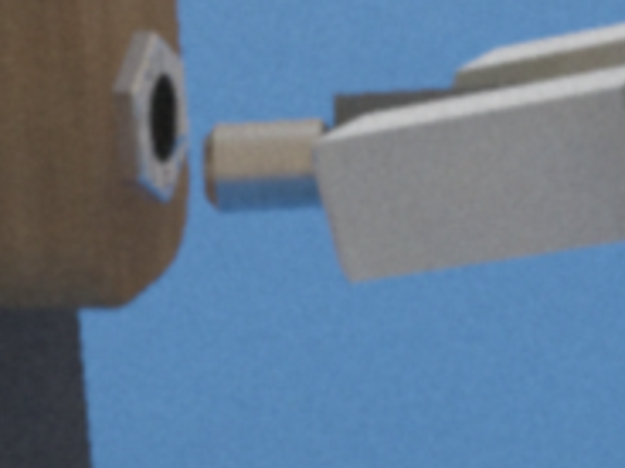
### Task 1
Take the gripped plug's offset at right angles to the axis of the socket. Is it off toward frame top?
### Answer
No

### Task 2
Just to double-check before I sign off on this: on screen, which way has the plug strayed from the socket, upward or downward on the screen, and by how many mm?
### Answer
Downward, 5.5 mm

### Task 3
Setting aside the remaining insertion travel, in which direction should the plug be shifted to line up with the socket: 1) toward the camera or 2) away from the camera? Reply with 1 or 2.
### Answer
2

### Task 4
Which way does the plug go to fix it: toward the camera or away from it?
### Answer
Away from the camera, 11.2 mm.

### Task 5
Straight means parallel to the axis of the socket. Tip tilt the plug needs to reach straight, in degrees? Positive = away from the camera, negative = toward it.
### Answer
+14°

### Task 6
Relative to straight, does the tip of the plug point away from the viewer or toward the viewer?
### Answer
toward

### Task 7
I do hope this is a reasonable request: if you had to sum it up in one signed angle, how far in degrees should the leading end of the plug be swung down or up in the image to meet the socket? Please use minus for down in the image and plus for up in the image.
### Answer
+4°
